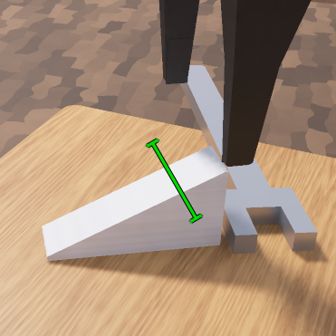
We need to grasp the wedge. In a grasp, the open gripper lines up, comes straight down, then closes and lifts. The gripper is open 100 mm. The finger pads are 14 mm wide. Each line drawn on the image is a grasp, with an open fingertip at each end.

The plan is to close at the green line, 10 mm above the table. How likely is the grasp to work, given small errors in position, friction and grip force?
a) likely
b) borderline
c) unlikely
c
